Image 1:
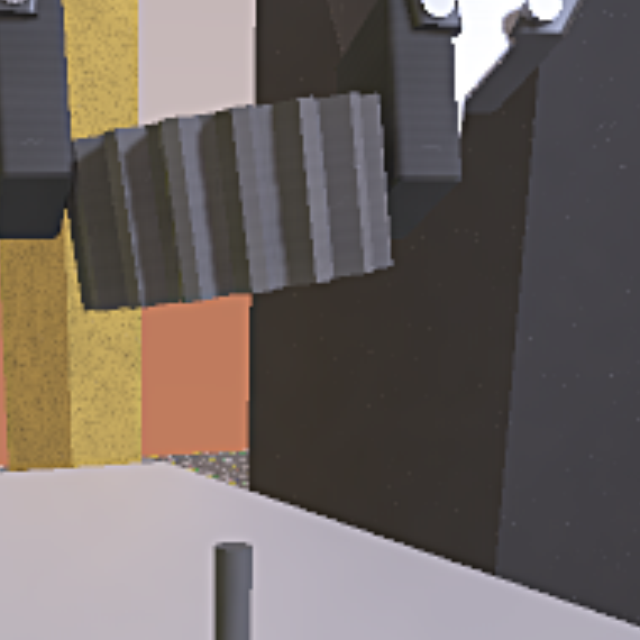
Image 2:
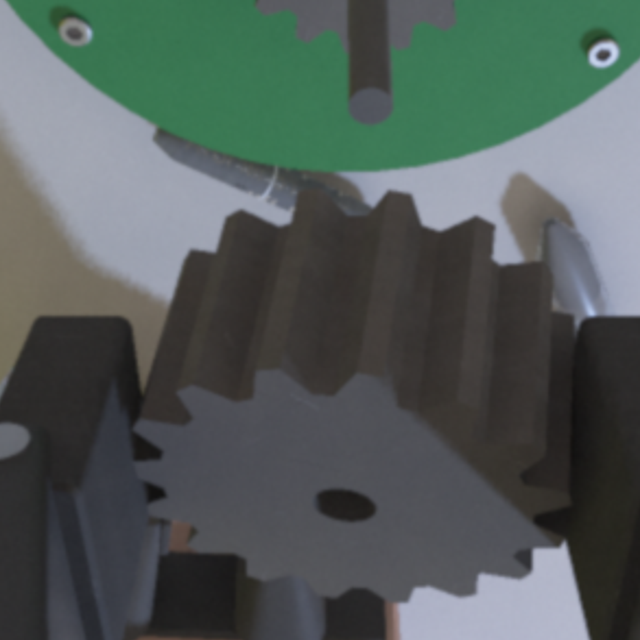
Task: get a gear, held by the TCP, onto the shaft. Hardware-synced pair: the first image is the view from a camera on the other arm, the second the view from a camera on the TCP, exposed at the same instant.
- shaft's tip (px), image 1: (233, 546)
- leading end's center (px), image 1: (235, 287)
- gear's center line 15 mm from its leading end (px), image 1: (222, 171)
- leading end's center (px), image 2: (371, 338)
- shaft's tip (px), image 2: (370, 106)
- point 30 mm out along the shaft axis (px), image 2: (374, 286)
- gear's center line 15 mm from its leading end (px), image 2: (352, 453)
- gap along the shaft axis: 36.9 mm
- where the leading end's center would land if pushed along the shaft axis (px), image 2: (367, 110)
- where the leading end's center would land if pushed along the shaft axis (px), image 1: (232, 547)
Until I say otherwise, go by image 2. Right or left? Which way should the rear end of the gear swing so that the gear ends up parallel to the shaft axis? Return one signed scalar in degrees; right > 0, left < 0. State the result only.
+8.2
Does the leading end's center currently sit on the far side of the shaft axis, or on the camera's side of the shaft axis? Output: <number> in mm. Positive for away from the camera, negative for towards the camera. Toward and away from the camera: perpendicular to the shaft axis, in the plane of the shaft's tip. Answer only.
+0.6
